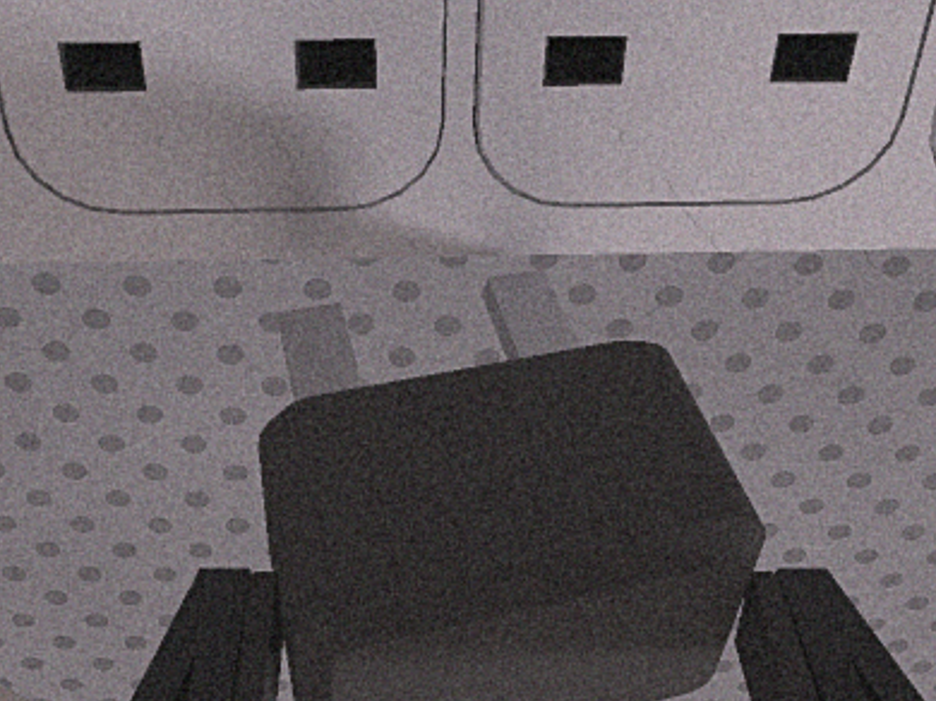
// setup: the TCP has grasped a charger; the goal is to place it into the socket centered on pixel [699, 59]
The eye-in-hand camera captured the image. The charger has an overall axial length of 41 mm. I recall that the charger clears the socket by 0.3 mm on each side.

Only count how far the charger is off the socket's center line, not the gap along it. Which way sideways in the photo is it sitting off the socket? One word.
left

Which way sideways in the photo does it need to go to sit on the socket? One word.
right

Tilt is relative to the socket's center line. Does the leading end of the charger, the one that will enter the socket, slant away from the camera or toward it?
toward

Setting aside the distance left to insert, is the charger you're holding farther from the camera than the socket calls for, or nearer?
Farther

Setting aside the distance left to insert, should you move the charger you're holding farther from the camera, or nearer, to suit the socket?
Nearer

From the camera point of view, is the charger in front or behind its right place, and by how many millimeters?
Behind, 18.7 mm

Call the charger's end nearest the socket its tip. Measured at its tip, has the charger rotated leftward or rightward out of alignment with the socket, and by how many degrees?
Leftward, 10°
